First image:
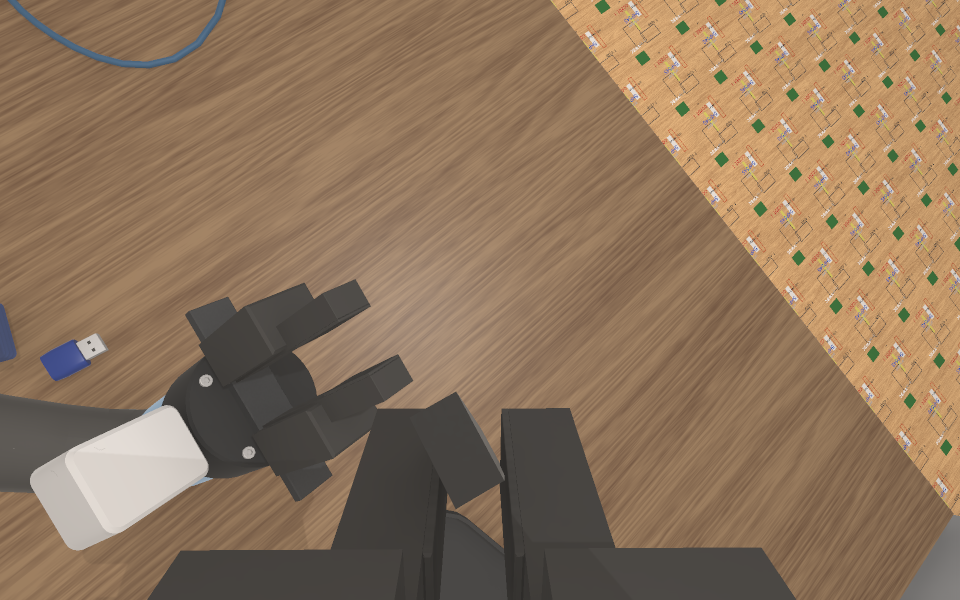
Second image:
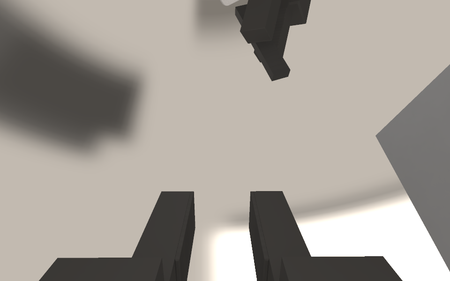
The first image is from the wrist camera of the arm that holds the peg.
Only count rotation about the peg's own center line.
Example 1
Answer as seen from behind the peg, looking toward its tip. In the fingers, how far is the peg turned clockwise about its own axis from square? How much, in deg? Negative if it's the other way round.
-29
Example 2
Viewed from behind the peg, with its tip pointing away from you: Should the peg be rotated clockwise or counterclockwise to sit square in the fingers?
Clockwise
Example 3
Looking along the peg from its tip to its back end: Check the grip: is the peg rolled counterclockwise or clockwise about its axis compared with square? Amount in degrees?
29° clockwise
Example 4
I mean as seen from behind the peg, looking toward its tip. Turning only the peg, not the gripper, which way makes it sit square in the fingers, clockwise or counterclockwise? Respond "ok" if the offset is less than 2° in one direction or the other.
Clockwise
